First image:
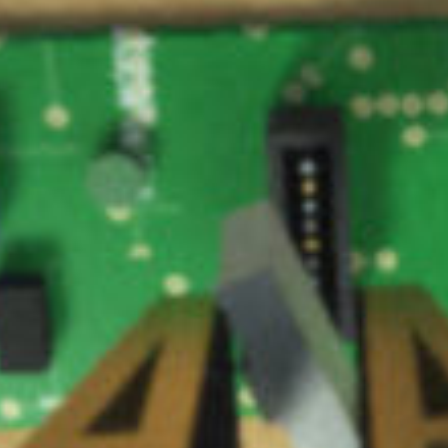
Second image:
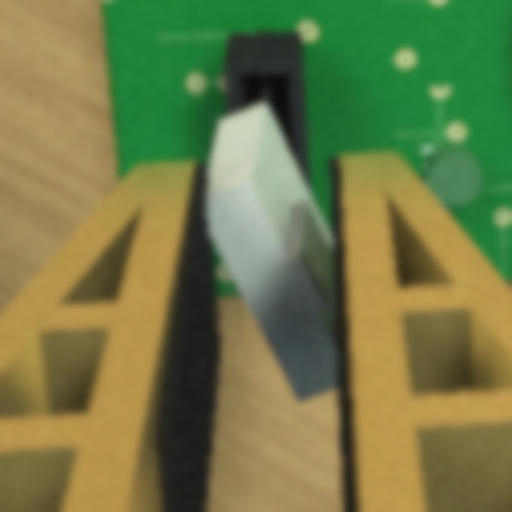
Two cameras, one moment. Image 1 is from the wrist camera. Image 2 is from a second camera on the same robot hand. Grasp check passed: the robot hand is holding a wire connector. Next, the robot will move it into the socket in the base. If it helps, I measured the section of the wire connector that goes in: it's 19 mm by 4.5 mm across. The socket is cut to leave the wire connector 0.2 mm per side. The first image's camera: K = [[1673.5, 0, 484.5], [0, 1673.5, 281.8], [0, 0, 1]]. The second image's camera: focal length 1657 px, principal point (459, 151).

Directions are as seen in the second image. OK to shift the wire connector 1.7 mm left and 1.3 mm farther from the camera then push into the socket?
Not yet. Swing the wire connector's rear end 2° right, pivoting on its leading end. Turn it 21° clockwise, as seen from its rear end. Then make that move, and guide it straight in.

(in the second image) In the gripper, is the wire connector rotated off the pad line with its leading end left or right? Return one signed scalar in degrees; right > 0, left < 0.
2

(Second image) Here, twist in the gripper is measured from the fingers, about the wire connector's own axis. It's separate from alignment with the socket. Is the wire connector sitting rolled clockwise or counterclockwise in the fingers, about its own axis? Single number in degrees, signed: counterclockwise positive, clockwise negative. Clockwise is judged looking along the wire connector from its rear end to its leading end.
21
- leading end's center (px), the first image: (290, 295)
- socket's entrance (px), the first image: (310, 241)
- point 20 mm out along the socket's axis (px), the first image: (308, 326)
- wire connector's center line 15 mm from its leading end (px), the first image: (294, 364)
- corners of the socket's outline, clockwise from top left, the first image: (279, 146), (331, 144), (341, 331), (290, 333)
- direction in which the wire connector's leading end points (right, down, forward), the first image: [-0.13, -0.38, 0.92]
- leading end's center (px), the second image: (286, 197)
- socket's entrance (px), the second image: (269, 165)
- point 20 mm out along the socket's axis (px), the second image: (265, 256)
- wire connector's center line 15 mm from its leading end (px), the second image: (277, 273)
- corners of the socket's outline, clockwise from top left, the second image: (237, 74), (289, 72), (299, 253), (250, 255)
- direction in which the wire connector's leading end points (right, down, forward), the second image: [-0.05, -0.40, 0.92]
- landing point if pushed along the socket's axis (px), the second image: (287, 154)
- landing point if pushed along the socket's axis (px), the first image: (292, 253)

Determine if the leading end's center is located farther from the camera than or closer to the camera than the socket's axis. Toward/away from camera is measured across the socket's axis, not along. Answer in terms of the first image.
farther

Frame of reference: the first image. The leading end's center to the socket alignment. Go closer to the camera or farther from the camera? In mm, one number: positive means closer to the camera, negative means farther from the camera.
1.3

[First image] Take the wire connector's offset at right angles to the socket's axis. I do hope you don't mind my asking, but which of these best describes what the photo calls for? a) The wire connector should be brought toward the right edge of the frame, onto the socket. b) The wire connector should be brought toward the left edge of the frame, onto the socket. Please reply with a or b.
a

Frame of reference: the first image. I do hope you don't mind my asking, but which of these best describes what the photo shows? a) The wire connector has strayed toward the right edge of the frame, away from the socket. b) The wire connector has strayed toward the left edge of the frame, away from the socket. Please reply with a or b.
b
